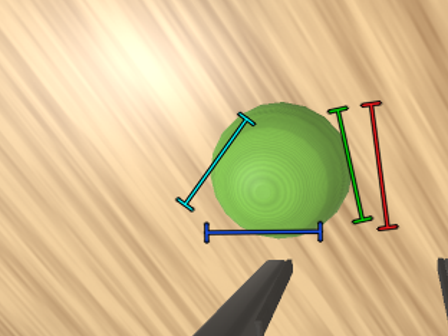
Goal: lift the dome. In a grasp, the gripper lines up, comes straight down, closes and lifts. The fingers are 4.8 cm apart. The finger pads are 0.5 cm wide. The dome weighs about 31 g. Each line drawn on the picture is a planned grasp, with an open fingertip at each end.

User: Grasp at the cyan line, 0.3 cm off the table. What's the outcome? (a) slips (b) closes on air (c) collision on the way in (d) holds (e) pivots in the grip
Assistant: c
